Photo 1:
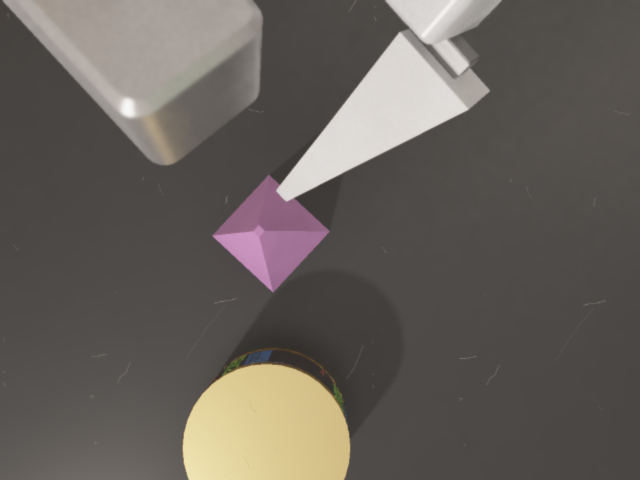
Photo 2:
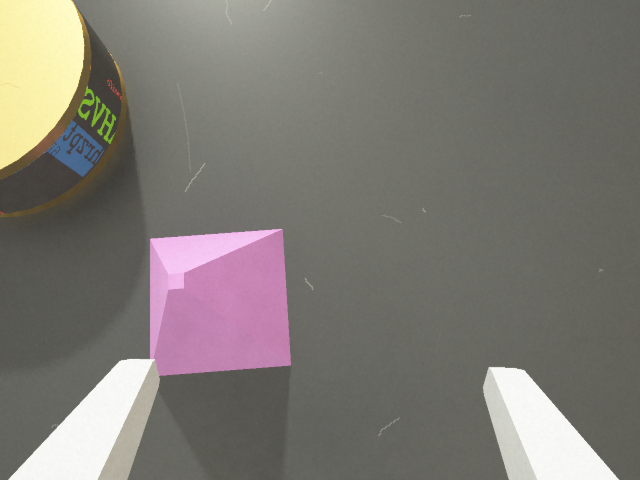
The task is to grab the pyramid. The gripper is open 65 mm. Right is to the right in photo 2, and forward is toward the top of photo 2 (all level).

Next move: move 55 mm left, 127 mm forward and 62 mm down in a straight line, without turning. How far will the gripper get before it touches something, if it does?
About 104 mm
